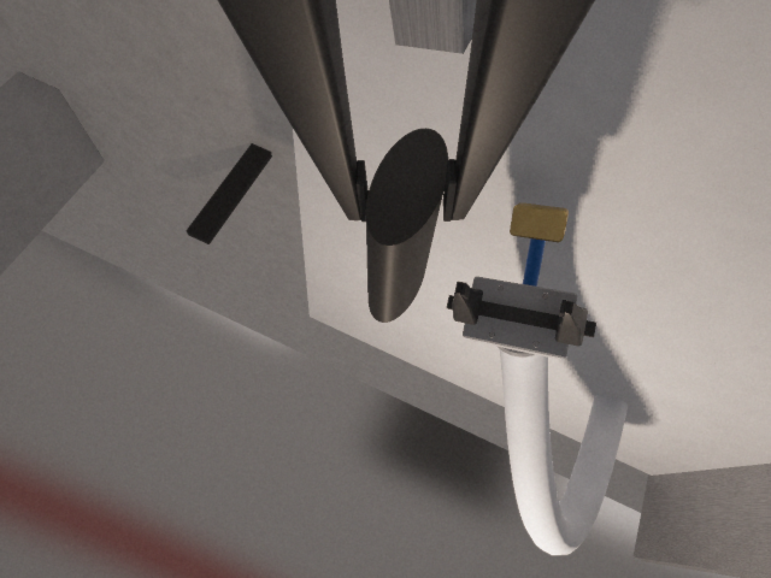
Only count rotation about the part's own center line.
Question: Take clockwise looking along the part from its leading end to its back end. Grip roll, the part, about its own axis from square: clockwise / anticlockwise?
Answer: anticlockwise
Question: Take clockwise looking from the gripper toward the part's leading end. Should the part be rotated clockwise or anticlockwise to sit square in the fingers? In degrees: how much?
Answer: 19 deg anticlockwise
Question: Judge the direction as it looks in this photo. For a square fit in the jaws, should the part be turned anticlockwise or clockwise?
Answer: anticlockwise
